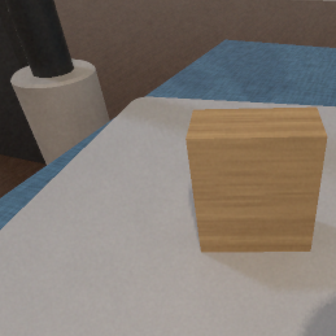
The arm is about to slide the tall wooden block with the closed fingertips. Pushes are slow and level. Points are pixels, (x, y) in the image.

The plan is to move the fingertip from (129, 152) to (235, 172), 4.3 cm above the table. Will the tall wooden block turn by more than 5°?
No
